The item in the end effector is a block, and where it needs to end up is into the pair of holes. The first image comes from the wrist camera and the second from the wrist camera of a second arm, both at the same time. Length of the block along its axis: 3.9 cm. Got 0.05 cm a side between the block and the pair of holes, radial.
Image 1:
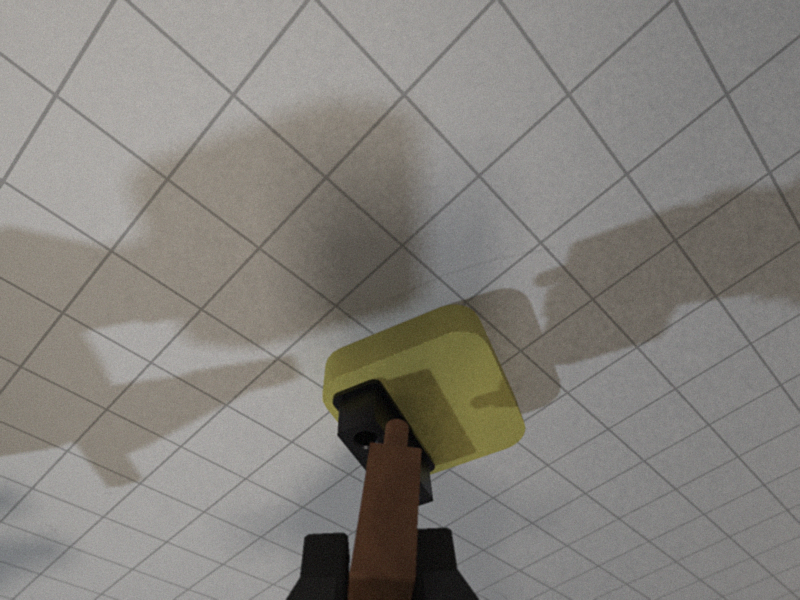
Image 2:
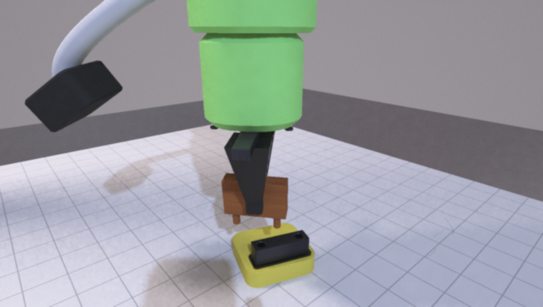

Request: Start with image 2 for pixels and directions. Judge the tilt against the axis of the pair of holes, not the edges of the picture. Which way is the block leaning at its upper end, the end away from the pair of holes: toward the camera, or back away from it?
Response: Toward the camera

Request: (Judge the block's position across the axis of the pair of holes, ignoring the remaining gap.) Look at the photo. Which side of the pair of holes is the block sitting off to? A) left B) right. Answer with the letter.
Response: A

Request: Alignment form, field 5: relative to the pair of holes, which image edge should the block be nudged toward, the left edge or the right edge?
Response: Right edge

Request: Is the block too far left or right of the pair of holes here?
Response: left

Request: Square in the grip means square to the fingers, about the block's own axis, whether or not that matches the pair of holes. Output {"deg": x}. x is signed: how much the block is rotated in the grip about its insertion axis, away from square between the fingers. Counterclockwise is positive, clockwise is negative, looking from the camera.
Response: {"deg": -5}

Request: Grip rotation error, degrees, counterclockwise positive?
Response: -5°

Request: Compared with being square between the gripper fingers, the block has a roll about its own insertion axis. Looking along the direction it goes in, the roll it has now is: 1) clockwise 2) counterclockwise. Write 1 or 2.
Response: 1

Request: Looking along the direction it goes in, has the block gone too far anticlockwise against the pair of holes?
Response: No

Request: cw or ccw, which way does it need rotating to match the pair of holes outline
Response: ccw

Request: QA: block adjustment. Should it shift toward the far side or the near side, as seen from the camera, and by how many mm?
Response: Near side, 2.1 mm
